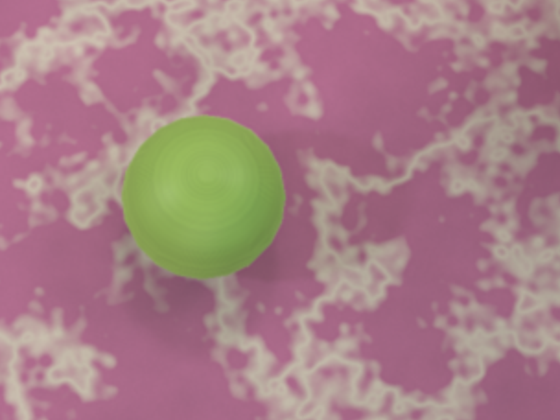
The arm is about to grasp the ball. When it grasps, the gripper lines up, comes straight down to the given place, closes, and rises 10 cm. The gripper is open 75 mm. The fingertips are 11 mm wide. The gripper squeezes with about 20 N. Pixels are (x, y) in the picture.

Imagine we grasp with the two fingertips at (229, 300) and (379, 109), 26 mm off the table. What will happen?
A finger catches its edge, and pushes it aside.
